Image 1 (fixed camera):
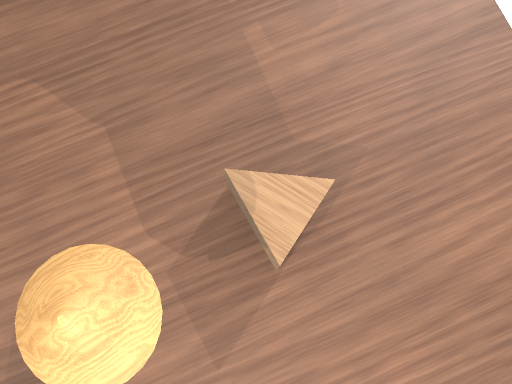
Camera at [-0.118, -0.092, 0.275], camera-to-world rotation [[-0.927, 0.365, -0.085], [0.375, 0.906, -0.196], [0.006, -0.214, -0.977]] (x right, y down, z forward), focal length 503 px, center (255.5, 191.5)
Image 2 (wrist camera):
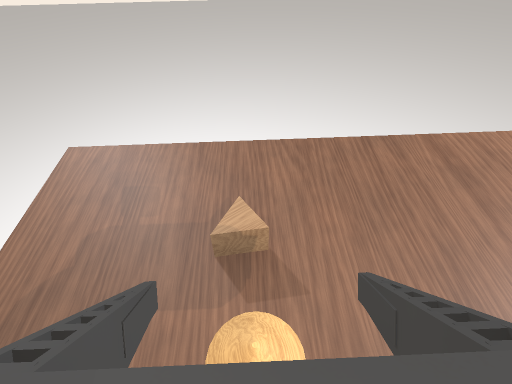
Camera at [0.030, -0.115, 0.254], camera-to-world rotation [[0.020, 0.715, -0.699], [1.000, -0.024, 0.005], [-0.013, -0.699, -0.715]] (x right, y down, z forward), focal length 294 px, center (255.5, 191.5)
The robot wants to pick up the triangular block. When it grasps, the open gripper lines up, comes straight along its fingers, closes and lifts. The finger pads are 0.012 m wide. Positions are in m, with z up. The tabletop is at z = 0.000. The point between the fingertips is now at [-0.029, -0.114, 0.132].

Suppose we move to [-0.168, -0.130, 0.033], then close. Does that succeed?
No.

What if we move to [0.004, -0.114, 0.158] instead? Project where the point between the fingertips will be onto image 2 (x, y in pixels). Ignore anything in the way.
[260, 354]

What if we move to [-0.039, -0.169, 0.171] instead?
[106, 218]

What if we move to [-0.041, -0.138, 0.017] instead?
[227, 346]

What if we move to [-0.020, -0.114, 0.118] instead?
[259, 323]
